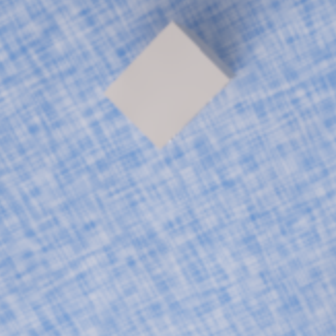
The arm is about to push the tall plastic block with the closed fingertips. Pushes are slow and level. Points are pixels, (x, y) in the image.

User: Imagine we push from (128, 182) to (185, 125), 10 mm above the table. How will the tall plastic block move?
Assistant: It slides, and turns counterclockwise by about 35° (seen from above).
